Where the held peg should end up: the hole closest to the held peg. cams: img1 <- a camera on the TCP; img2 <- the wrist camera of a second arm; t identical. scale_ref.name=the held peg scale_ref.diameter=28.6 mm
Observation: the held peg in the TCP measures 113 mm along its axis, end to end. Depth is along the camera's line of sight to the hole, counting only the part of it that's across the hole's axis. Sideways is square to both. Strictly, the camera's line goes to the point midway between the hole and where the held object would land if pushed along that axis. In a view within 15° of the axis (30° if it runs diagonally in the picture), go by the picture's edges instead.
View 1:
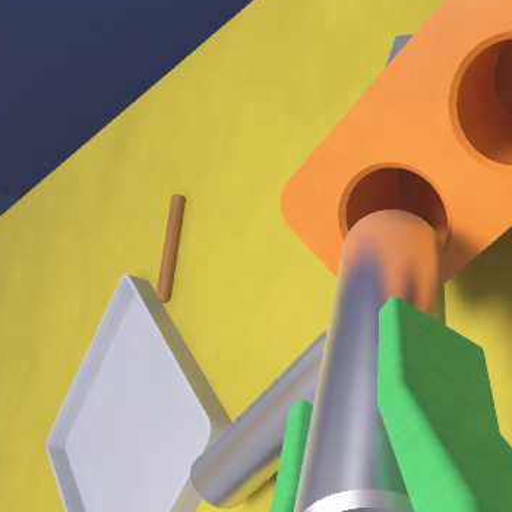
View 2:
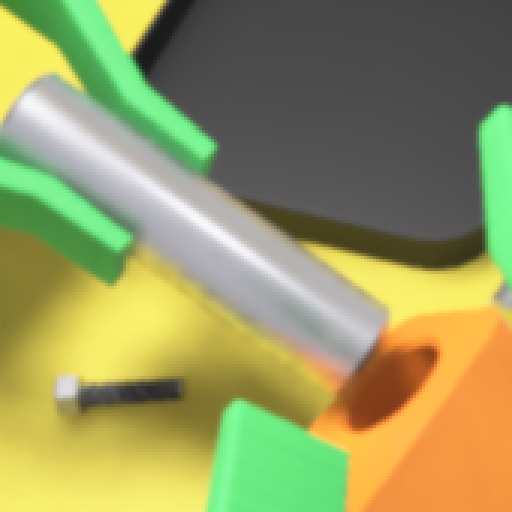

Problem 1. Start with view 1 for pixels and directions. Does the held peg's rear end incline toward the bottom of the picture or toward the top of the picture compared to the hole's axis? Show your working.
Leading end at (392, 253)
50 mm back along its center line: (386, 350)
If it were straight, that would be at (327, 325)
The difference has a component of 21.5 px toward the bottom of the picture
At about 3.86 px/mm, that's 21.5 / 3.86 = 5.6 mm
Its rear end leans asin(5.6 / 50) = 6° that way, so its leading end points toward the top of the picture
Answer: Down

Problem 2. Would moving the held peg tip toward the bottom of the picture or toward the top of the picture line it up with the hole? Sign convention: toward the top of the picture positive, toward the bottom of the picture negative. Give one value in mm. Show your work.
Leading end at (392, 253), hole at (394, 223)
Gap along the axis ≈ 8.0 mm
Pushed straight in, it lands at (400, 244)
Its miss has a component of 21.0 px toward the bottom of the picture
Scale that way ≈ 3.3 px/mm
Offset = 21.0 / 3.3 = 6.4 mm
Answer: 6.4

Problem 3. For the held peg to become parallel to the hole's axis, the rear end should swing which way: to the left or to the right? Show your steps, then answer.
Leading end at (392, 253)
50 mm back along its center line: (386, 350)
If it were straight, that would be at (327, 325)
The difference has a component of 55.7 px to the right
At about 4.07 px/mm, that's 55.7 / 4.07 = 13.7 mm
Its rear end leans asin(13.7 / 50) = 16° that way, so its leading end points to the left
Answer: Left
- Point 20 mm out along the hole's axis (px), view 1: (371, 245)
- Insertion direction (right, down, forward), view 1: [0.30, -0.48, 0.82]
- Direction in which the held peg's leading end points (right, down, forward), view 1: [0.03, -0.60, 0.80]
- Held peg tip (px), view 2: (364, 355)
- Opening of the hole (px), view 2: (388, 383)
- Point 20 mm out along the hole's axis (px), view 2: (339, 331)
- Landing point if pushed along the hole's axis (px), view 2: (383, 375)

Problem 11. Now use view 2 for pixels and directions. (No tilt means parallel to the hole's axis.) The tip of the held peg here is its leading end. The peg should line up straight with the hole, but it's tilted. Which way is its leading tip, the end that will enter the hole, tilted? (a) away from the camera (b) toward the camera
b

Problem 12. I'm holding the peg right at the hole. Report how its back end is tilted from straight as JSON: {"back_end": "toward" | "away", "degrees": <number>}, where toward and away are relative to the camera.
{"back_end": "away", "degrees": 13}

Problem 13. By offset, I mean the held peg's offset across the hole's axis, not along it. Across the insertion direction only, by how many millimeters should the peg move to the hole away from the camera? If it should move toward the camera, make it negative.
-6.7 mm

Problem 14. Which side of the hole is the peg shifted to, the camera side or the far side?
The far side, 6.7 mm.
